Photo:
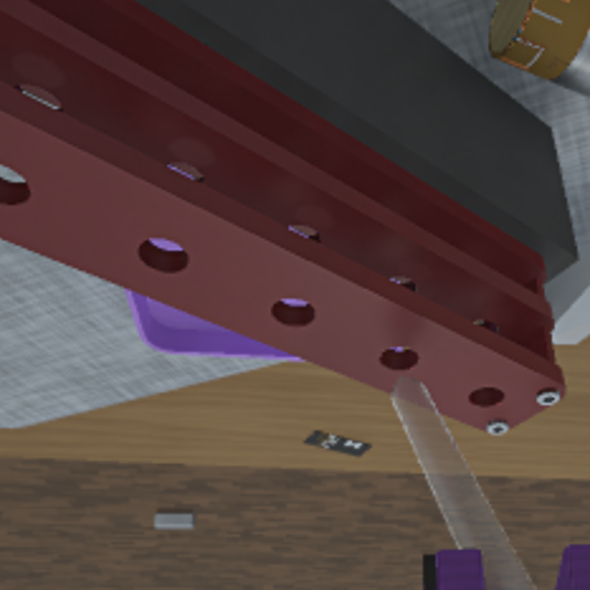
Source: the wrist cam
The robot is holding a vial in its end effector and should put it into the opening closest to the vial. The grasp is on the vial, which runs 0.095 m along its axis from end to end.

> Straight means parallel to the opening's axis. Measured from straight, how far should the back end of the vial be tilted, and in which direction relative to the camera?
28°, away from the camera
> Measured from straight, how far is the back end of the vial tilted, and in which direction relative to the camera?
28°, toward the camera
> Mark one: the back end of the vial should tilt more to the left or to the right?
left
